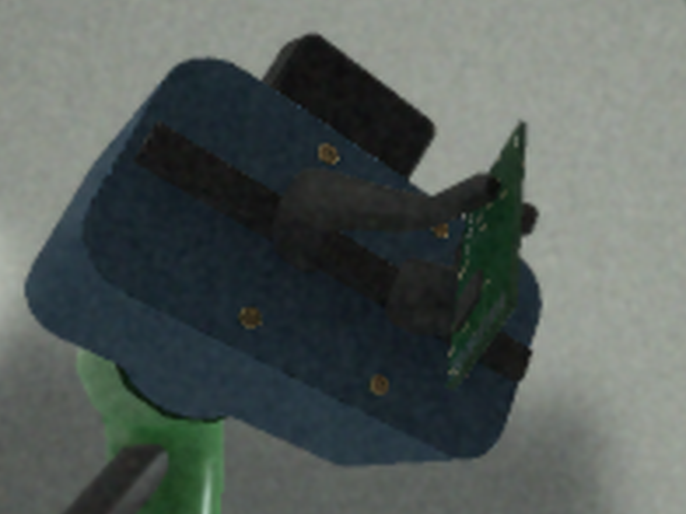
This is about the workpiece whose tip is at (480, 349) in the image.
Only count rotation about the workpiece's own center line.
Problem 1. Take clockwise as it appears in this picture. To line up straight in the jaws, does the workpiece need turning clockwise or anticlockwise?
clockwise
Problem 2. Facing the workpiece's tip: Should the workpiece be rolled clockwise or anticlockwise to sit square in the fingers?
clockwise
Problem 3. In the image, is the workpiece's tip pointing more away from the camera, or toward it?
toward
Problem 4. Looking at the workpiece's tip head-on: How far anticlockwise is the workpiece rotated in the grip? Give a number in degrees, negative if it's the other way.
16
